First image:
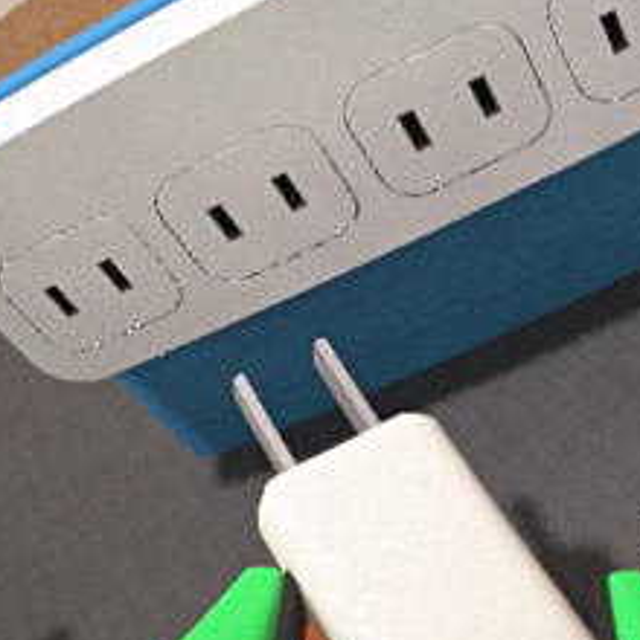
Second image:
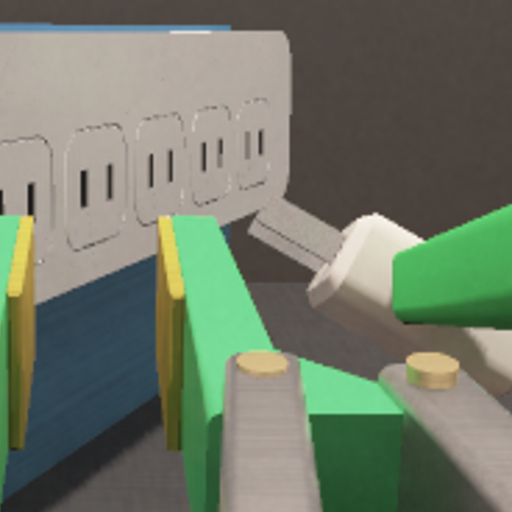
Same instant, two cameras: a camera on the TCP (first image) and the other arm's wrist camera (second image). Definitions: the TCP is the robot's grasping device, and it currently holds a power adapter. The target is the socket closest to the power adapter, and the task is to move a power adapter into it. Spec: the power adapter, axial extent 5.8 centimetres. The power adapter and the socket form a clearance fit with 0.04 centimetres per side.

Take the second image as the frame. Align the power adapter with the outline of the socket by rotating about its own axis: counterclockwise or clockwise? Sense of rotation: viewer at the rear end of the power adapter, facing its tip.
counterclockwise
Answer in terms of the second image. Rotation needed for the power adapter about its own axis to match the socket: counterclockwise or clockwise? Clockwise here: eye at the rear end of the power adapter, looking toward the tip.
counterclockwise
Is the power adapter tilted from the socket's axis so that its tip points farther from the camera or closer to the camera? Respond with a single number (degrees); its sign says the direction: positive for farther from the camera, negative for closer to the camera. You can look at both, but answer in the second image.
-19.7
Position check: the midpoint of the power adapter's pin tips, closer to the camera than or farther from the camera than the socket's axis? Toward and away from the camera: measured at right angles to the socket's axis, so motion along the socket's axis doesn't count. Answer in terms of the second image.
farther
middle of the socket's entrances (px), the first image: (256, 207)
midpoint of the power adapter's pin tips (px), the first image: (278, 366)
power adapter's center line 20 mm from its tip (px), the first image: (350, 483)
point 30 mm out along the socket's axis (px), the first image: (255, 326)
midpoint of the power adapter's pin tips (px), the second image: (259, 213)
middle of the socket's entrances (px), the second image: (97, 185)
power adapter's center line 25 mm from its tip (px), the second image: (369, 277)
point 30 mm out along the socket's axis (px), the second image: (231, 193)
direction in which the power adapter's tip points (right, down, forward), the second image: [-0.86, -0.50, 0.12]
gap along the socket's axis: 35.4 mm
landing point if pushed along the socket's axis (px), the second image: (99, 203)
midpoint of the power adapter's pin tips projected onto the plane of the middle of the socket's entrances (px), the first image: (275, 221)
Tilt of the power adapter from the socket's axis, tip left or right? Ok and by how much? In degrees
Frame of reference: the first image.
26.9° left
